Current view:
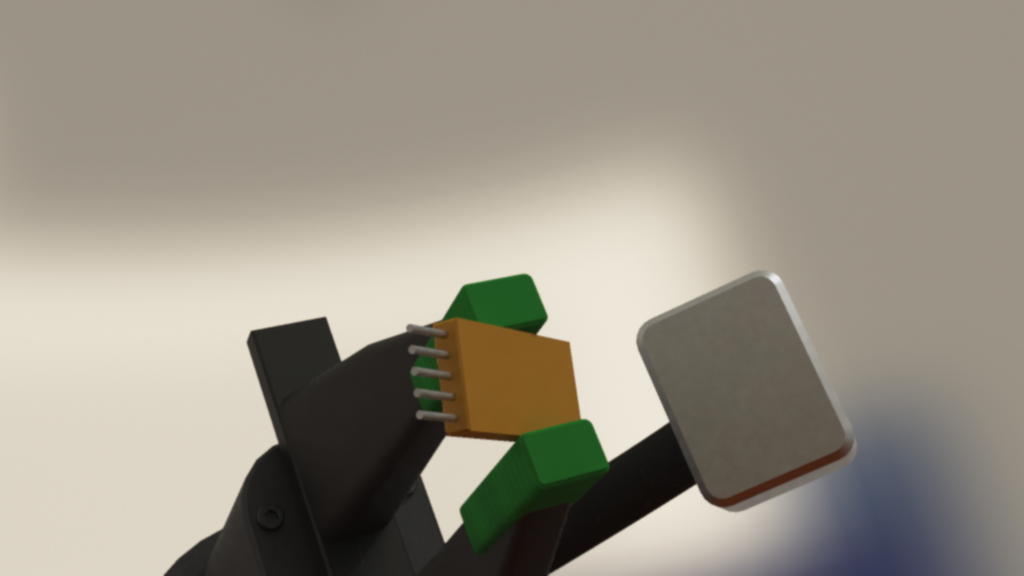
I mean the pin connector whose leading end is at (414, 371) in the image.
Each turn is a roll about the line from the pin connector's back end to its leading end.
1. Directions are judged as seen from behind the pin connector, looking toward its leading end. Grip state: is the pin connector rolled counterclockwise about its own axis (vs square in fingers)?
yes
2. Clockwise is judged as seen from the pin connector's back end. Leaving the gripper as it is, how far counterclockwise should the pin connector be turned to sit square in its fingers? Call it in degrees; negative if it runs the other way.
-15.3
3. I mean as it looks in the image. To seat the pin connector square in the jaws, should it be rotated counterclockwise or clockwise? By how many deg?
counterclockwise, 15.3 degrees
